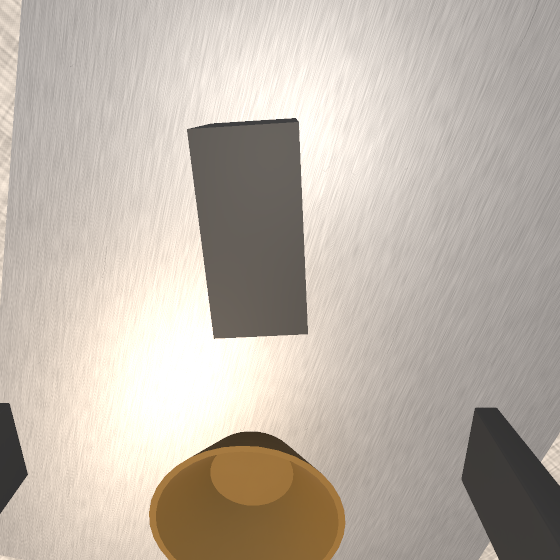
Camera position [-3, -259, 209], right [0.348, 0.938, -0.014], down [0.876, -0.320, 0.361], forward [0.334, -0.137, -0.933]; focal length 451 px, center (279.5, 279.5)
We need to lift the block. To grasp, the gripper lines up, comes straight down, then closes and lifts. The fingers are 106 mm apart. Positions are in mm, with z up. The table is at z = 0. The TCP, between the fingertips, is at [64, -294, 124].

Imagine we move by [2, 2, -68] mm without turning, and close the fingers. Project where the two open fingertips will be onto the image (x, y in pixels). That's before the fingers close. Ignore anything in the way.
[126, 318] and [407, 320]

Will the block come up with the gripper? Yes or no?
No

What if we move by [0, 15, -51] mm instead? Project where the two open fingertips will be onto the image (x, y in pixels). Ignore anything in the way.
[141, 323] and [456, 326]

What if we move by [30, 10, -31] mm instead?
[150, 435] and [483, 439]
